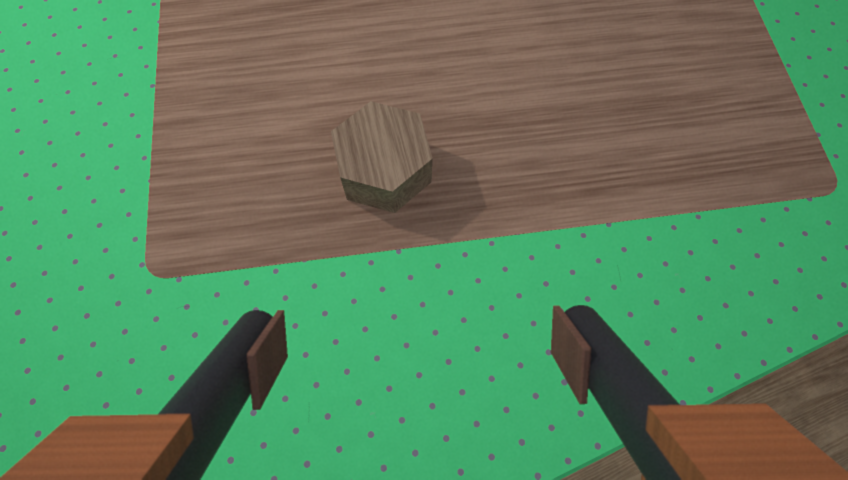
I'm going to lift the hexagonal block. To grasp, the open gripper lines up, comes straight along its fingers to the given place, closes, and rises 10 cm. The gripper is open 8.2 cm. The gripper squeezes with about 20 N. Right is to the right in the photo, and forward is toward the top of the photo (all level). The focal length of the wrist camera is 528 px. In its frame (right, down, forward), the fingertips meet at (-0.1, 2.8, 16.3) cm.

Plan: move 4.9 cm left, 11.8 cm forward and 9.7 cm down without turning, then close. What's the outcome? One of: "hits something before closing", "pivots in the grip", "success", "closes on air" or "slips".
hits something before closing

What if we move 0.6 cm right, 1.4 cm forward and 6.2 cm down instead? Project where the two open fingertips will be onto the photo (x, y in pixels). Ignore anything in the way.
(337, 329) and (528, 326)

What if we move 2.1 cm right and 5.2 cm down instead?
(369, 359) and (573, 356)

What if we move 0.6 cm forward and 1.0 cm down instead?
(295, 321) and (543, 317)

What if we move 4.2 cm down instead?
(312, 356) and (526, 352)

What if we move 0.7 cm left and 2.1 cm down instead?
(280, 345) and (517, 341)

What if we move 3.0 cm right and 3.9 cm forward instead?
(386, 218) and (629, 215)

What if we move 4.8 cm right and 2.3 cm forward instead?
(439, 262) and (690, 258)
